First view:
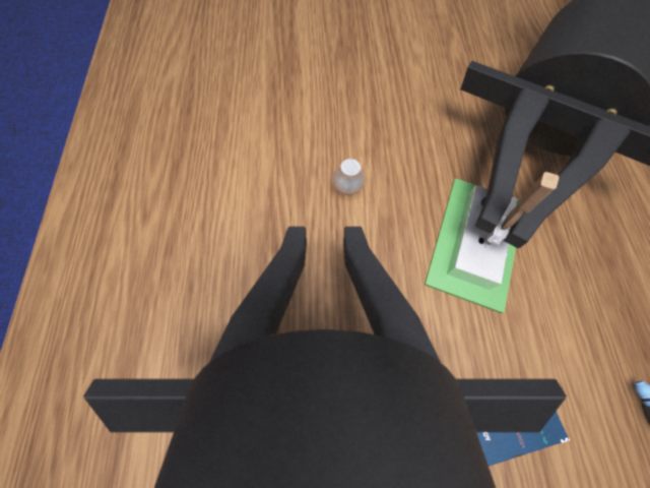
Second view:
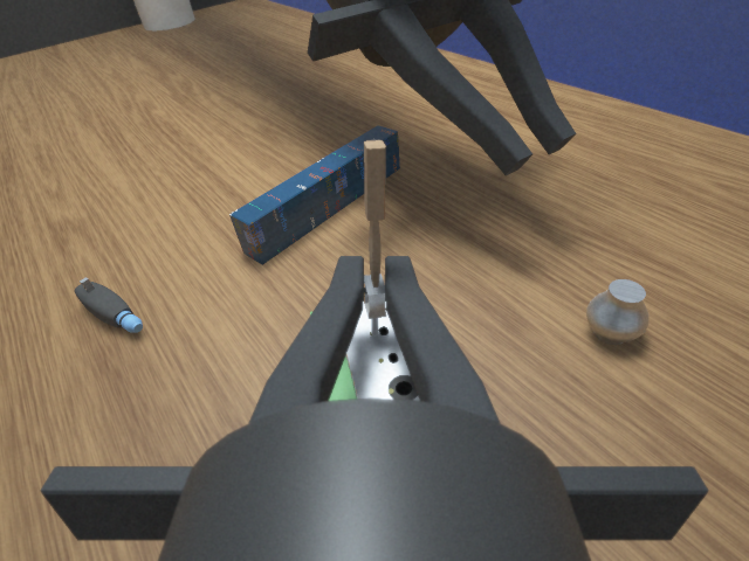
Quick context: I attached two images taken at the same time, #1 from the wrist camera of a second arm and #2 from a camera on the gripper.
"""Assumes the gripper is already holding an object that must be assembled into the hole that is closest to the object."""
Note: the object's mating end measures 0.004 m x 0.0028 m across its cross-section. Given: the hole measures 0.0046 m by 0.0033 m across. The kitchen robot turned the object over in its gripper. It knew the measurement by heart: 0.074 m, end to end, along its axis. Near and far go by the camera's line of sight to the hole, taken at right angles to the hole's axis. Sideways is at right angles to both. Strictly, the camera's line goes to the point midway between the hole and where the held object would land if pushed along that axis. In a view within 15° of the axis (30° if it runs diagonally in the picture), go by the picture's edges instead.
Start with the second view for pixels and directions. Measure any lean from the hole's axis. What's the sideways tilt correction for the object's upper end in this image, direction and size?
Left, 6°
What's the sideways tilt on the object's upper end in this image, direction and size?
Right, 6°
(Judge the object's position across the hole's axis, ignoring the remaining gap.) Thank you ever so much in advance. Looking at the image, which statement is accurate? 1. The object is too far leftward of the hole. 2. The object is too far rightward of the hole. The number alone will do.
1
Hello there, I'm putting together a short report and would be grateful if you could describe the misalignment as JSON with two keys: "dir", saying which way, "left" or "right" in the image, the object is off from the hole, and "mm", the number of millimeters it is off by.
{"dir": "left", "mm": 4}
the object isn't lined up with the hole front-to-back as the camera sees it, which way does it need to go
back, away from the camera
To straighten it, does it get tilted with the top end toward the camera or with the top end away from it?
Top toward
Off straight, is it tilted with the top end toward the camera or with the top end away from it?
Top away
